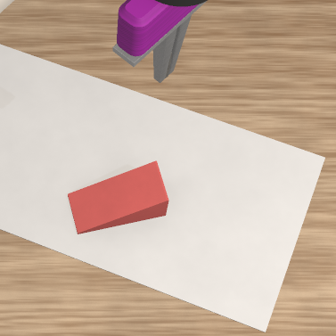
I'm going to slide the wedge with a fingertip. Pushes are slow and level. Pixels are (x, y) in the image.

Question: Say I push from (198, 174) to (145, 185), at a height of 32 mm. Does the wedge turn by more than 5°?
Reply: No
